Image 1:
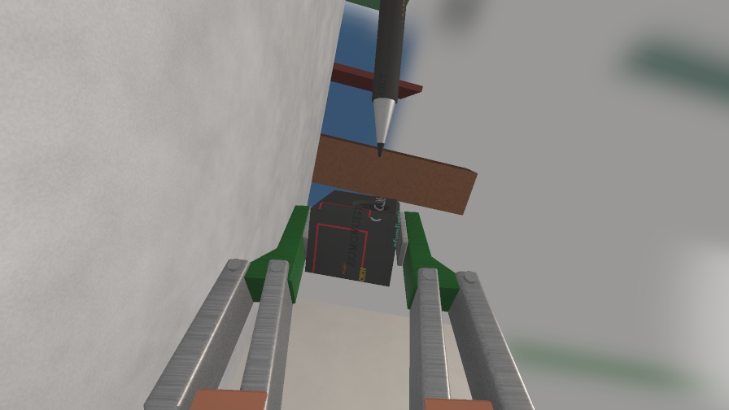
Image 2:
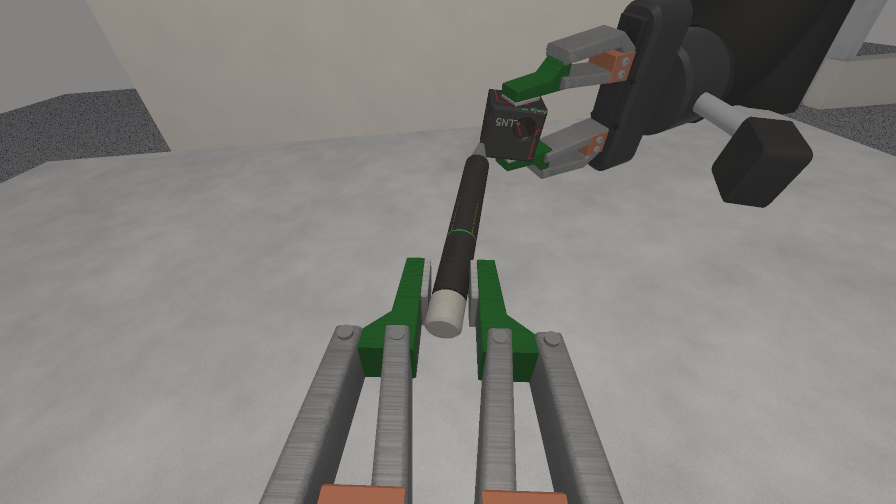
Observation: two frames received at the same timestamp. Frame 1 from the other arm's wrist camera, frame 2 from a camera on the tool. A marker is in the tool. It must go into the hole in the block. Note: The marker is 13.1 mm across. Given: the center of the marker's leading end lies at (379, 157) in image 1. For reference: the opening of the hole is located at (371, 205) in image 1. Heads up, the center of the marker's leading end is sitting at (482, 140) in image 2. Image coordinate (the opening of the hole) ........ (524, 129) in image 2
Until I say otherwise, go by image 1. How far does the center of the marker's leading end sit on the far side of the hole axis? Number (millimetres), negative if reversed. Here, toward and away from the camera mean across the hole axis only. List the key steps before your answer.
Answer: Image 1: leading end at (379, 157), hole at (371, 205)
Image 2: leading end at (482, 140), hole at (524, 129)
Let g be the gap along the axis, d the offset away from image 1's camera, and s the offset to the right in image 1
s ≈ 0.7 mm
In image 1 it looks 25.1 mm out along the axis: 0.97 g + 0.22 d = 25.1
In image 2 it looks -24.6 mm across the axis (right is positive): -0.88 d + 0.48 s = -24.6
Solving: g = 19.4 mm, d = 28.3 mm
Answer: 28.3
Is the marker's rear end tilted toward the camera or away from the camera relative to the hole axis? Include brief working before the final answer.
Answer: Leading end at (379, 157)
50 mm back along its center line: (388, 56)
If it were straight, that would be at (394, 50)
The difference has a component of 4.9 px away from the camera
At about 0.62 px/mm, that's 4.9 / 0.62 = 7.9 mm
Its rear end leans asin(7.9 / 50) = 9° that way, so its leading end points toward the camera
Answer: Away
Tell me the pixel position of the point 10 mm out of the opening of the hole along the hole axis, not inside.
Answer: (374, 182)
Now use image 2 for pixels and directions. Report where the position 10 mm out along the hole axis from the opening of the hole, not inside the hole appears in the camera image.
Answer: (526, 136)
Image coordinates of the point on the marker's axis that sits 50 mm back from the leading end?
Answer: (472, 188)
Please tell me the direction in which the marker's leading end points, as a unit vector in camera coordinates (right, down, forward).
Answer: [0.17, -0.71, 0.68]
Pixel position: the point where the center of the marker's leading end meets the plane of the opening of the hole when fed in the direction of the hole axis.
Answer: (480, 126)
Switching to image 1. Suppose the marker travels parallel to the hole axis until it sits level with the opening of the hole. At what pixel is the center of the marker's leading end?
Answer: (374, 193)
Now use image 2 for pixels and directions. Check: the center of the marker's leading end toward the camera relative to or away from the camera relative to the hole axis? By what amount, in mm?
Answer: Toward, 11.2 mm
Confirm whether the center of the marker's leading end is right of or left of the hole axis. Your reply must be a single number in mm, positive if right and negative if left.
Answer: -26.1
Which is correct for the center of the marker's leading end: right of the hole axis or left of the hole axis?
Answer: Left
